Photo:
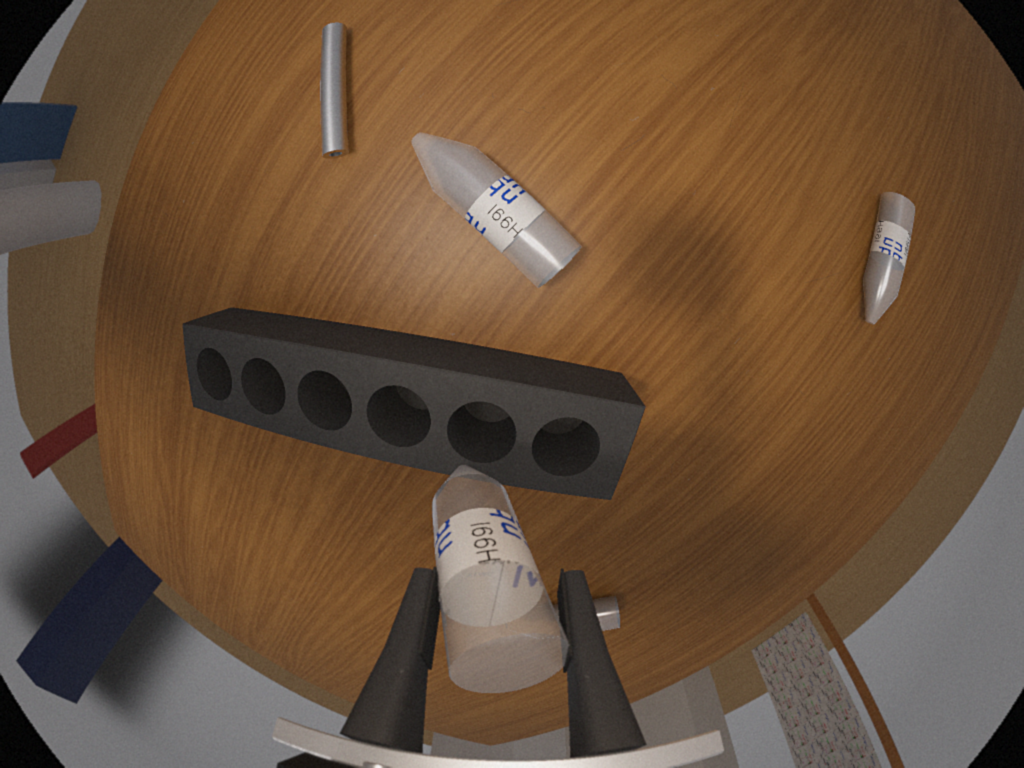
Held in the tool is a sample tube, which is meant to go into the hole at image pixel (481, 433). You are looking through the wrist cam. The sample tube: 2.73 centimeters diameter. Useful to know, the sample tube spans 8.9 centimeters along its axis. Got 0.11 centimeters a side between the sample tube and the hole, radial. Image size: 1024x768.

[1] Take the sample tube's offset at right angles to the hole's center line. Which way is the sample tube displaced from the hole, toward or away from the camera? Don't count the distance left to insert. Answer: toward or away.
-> away

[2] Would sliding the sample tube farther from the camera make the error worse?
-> Yes

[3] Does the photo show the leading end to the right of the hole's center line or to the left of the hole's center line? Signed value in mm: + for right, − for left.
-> -3.3

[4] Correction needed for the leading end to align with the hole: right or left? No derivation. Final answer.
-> Right

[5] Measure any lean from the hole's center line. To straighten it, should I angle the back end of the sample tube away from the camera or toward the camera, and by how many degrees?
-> Away from the camera, 7.7 degrees

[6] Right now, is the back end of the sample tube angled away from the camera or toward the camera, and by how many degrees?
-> Toward the camera, 7.7 degrees

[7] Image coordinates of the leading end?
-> x=463, y=472

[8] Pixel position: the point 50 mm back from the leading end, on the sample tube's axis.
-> x=482, y=555

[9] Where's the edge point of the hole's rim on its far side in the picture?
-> x=474, y=461

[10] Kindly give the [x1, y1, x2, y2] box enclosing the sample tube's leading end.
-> [455, 465, 471, 479]

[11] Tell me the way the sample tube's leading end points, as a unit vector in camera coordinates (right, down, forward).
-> [-0.23, -0.30, 0.93]

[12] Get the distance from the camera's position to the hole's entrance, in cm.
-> 15.4 cm

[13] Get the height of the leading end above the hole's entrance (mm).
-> 11.7 mm

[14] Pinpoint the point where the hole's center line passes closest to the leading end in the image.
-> x=478, y=447

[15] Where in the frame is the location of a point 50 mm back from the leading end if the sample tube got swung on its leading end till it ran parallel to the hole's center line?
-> x=439, y=564

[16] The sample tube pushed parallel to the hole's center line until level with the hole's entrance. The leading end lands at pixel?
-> x=467, y=457

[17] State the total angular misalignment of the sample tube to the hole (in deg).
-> 15.3 degrees

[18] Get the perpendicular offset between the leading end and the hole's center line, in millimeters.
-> 13.6 mm
